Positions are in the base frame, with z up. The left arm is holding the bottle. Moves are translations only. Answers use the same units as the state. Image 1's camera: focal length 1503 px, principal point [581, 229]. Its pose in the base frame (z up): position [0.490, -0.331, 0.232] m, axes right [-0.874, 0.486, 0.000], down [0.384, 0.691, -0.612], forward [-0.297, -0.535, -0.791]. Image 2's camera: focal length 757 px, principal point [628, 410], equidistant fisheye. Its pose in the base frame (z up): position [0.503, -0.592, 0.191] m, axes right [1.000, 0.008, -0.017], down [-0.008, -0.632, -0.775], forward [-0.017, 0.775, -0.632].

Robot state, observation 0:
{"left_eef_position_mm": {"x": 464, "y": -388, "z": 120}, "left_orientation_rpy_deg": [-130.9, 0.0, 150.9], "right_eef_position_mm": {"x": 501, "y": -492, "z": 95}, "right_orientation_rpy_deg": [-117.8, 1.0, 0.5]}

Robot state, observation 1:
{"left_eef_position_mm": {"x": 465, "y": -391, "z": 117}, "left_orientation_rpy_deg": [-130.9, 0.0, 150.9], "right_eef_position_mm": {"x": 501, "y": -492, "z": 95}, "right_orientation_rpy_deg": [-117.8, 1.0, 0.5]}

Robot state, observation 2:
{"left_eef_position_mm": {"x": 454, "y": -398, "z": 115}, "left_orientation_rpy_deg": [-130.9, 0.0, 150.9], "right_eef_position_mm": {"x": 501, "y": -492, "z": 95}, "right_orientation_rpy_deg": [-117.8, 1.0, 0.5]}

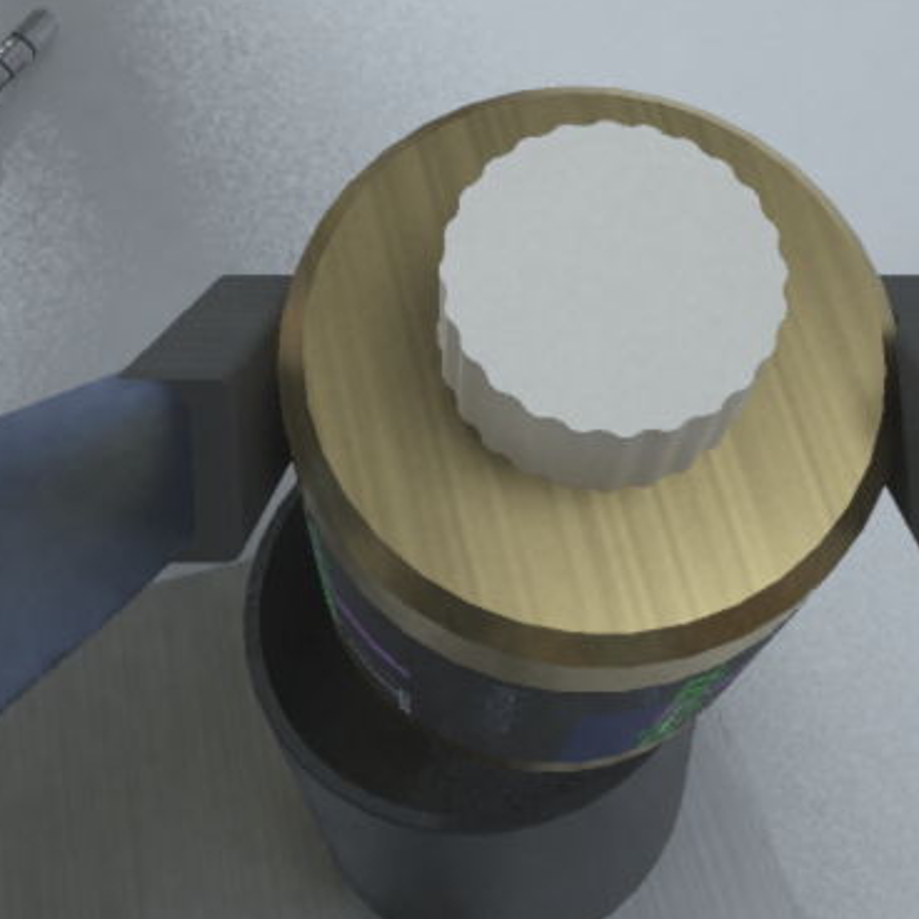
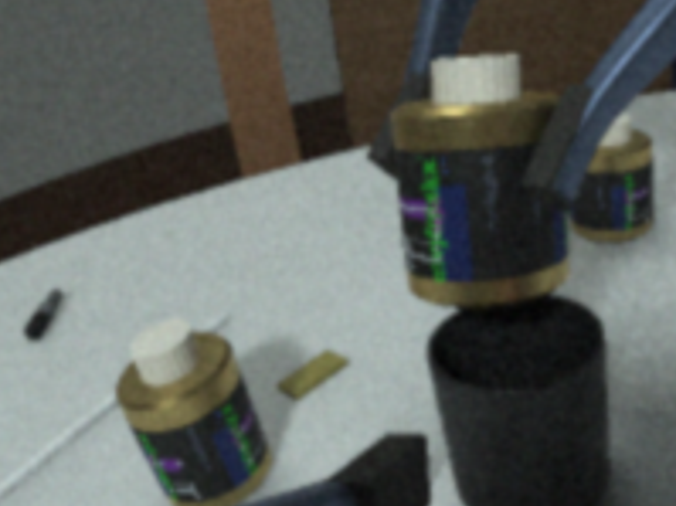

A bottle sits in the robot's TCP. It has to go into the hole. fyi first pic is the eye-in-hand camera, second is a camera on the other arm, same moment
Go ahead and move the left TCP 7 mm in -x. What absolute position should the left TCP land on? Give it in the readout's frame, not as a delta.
{"x": 447, "y": -398, "z": 115}
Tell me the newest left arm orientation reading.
[-130.9, 0.0, 150.9]
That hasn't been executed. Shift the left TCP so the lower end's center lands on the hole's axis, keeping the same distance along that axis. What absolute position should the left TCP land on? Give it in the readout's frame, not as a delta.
{"x": 461, "y": -403, "z": 115}
